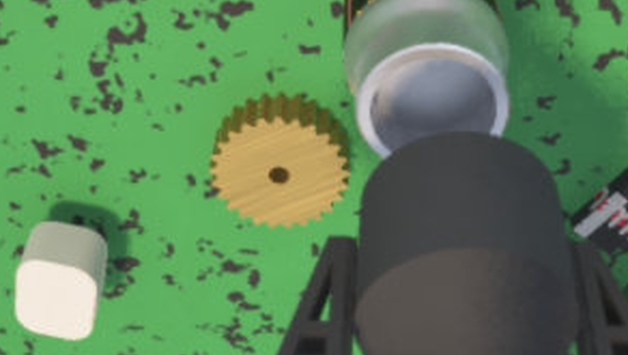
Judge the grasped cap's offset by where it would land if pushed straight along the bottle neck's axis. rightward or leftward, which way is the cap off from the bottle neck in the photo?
rightward

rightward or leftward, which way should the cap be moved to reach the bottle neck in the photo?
leftward

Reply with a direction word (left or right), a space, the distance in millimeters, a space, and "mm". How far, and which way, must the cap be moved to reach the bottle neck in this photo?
left 2.5 mm

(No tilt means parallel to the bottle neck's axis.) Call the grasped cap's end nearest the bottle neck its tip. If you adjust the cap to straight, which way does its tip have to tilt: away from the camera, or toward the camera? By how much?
Away from the camera, 2 degrees

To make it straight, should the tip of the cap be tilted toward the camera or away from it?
The tip should be tilted 2° away from the camera.

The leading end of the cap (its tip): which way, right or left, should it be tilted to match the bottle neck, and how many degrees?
Left, 3°

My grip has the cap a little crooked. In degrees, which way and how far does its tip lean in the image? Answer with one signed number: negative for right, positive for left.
-3°

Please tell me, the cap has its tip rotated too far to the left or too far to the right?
Too far to the right.
